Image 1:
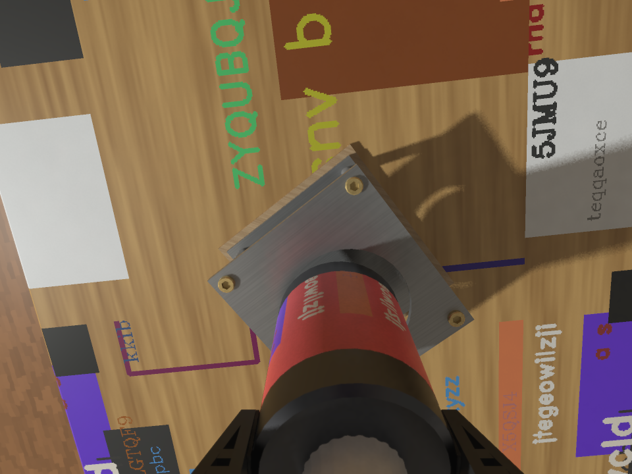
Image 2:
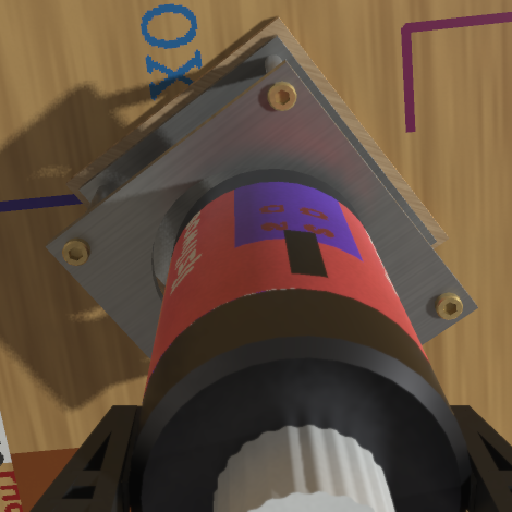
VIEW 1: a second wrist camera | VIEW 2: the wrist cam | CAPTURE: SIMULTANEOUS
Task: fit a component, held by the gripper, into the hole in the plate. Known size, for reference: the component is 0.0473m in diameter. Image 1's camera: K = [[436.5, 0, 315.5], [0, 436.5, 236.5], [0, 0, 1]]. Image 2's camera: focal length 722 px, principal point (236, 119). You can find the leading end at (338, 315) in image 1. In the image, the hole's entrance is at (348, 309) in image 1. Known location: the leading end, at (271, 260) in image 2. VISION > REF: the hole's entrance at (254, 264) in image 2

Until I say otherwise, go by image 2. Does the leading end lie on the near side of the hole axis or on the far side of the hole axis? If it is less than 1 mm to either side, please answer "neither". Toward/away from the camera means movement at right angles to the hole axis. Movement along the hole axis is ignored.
Near side
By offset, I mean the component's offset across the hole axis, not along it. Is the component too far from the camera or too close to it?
Too close to the camera, by 1.6 mm.
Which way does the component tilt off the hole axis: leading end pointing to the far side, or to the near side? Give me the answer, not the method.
Far side
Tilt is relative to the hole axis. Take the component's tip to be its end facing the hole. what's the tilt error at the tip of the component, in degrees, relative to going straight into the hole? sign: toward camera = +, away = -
-2.0°
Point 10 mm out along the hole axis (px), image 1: (350, 320)
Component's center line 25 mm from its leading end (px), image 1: (342, 350)
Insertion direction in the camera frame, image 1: [0.00, -0.26, 0.96]
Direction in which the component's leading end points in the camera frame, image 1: [0.00, -0.30, 0.95]
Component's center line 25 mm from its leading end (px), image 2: (277, 311)
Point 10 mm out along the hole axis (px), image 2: (255, 284)
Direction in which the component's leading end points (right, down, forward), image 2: [0.00, -0.23, 0.97]
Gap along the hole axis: 1.9 mm
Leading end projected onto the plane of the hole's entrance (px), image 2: (270, 256)
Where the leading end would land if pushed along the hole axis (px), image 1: (338, 313)
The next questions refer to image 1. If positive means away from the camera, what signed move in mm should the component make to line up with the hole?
-1.4 mm
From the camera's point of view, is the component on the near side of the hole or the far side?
The far side.
